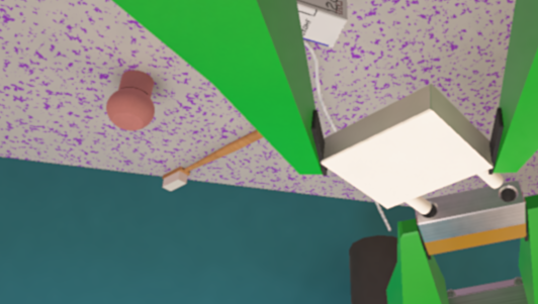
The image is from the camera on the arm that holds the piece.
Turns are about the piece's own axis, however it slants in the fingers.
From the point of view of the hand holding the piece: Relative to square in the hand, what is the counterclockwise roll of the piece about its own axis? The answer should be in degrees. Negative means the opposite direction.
-1
